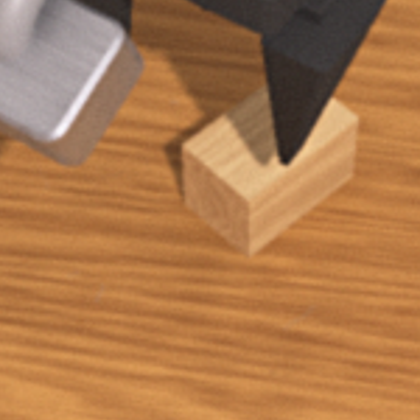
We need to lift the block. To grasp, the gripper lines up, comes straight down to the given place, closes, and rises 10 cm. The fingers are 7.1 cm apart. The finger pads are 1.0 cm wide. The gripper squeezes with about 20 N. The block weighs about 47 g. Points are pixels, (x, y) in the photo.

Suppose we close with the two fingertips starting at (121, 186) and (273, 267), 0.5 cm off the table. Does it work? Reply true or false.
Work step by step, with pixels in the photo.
Way in: clear.
The fingers overlap it by 3.2 cm from their tips.
They meet a corner or a slope.
That's too steep for friction to hold.
Answer: false
